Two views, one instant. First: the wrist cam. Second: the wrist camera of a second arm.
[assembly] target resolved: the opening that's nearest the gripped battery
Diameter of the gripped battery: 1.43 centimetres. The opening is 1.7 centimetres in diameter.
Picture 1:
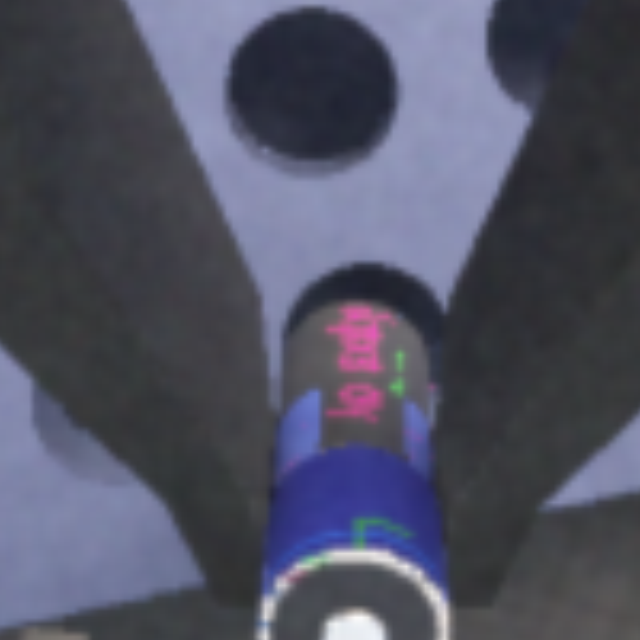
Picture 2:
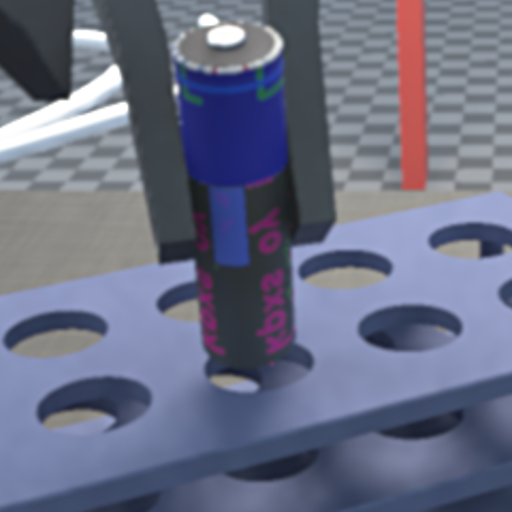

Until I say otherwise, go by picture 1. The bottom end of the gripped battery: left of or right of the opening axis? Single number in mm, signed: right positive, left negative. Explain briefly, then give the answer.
Leading end at (354, 368), opening at (367, 347)
Gap along the axis ≈ 5.0 mm
Pushed straight in, it lands at (353, 358)
Its miss has a component of 13.7 px left
Scale that way ≈ 10.11 px/mm
Offset = 13.7 / 10.11 = 1.4 mm
Final answer: -1.4
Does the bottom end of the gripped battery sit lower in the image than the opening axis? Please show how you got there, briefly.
Leading end at (354, 368), opening at (367, 347)
Gap along the axis ≈ 5.0 mm
Pushed straight in, it lands at (353, 358)
Its miss has a component of 11.3 px down in the image
Scale that way ≈ 9.87 px/mm
Offset = 11.3 / 9.87 = 1.1 mm
Final answer: yes
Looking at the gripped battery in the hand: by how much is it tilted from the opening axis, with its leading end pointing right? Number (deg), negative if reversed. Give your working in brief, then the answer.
Leading end at (354, 368)
30 mm back along its center line: (354, 511)
If it were straight, that would be at (361, 441)
The difference has a component of 7.3 px left
At about 12.09 px/mm, that's 7.3 / 12.09 = 0.6 mm
Its rear end leans asin(0.6 / 30) = 1° that way, so its leading end points right
Final answer: 1
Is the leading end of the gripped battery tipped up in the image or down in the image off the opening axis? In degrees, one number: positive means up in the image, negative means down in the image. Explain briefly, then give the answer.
Leading end at (354, 368)
30 mm back along its center line: (354, 511)
If it were straight, that would be at (361, 441)
The difference has a component of 72.6 px down in the image
At about 11.67 px/mm, that's 72.6 / 11.67 = 6.2 mm
Its rear end leans asin(6.2 / 30) = 12° that way, so its leading end points up in the image
Final answer: 12
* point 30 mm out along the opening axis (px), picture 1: (376, 413)
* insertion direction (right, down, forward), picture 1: [-0.04, -0.38, 0.93]
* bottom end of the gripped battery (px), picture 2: (249, 339)
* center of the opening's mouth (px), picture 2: (259, 364)
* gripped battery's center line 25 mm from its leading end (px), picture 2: (238, 202)
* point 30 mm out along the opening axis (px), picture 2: (245, 181)
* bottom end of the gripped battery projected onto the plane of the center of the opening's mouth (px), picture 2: (251, 368)
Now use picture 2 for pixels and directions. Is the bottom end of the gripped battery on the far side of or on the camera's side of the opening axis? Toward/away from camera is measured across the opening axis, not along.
camera's side
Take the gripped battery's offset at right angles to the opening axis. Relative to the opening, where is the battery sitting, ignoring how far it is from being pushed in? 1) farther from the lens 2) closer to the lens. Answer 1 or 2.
2
